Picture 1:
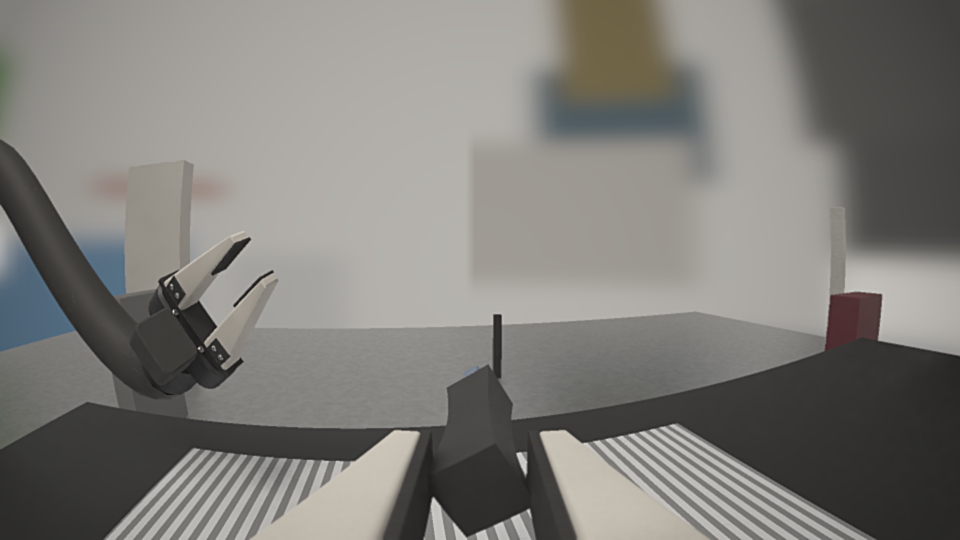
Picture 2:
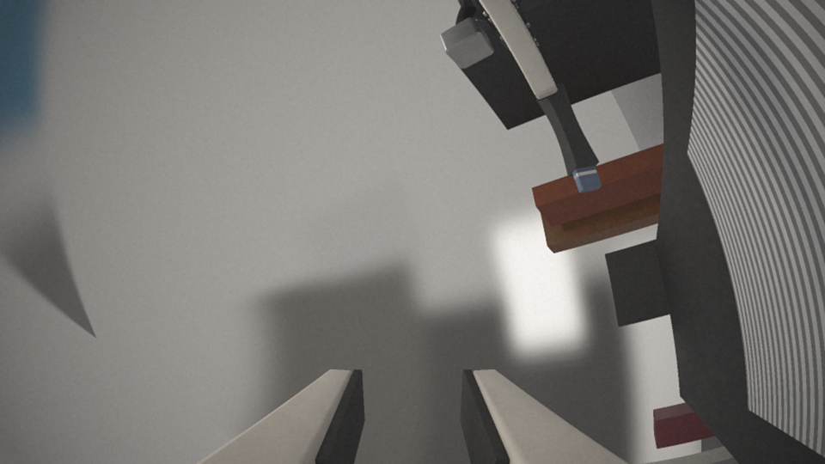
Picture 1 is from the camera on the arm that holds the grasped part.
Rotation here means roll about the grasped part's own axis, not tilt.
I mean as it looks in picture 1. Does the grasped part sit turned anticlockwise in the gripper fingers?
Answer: yes
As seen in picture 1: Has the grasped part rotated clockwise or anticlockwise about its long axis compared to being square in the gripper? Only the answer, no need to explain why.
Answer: anticlockwise
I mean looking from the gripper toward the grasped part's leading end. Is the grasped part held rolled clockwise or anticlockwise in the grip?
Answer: anticlockwise
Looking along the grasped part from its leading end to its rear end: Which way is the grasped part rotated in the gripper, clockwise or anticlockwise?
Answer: clockwise
